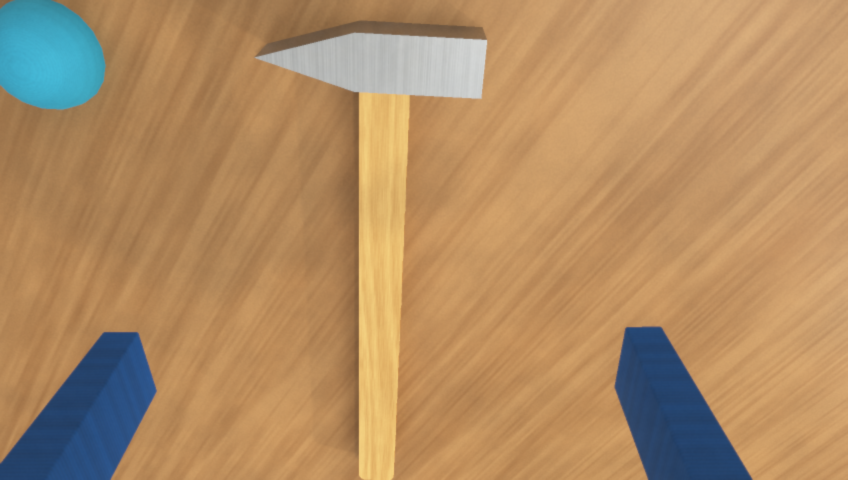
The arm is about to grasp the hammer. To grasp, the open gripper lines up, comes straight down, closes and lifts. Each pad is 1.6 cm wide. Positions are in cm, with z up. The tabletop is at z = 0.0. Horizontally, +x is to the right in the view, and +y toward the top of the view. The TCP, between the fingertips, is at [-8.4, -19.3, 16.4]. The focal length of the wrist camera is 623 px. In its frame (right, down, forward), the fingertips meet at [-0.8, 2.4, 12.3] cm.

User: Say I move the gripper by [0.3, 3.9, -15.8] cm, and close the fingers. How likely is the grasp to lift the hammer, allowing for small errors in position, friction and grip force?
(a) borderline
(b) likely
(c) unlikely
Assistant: c

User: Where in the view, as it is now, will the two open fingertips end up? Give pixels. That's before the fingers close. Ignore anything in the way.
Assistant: [291, 6] and [533, 2]

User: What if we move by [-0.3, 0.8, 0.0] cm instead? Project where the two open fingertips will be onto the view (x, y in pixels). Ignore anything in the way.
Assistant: [121, 329] and [609, 324]

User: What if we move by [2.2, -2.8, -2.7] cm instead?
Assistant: [298, 375] and [660, 372]
